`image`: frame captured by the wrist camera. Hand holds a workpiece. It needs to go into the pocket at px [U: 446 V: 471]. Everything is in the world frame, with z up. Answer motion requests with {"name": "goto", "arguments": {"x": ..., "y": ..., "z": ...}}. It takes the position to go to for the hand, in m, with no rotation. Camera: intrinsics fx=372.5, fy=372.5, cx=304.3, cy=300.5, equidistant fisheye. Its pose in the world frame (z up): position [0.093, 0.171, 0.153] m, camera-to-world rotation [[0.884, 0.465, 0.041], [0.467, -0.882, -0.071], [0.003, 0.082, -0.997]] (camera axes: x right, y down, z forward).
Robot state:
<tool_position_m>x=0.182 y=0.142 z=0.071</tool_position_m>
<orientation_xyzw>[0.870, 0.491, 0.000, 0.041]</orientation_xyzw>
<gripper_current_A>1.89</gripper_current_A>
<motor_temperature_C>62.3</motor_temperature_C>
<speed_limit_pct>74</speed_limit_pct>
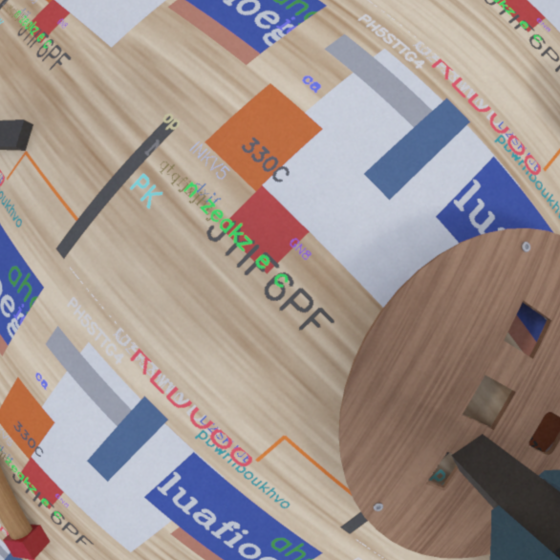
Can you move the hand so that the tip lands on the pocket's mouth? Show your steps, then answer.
Now at x=0.182 y=0.142 z=0.071
Move by x=0.001 y=-0.014 z=-0.008
x: 0.182 + 0.001 = 0.183
y: 0.142 - 0.014 = 0.128
z: 0.071 - 0.008 = 0.063
Answer: {"name": "goto", "arguments": {"x": 0.183, "y": 0.128, "z": 0.063}}

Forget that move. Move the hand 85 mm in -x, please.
{"name": "goto", "arguments": {"x": 0.097, "y": 0.142, "z": 0.071}}

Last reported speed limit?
74%
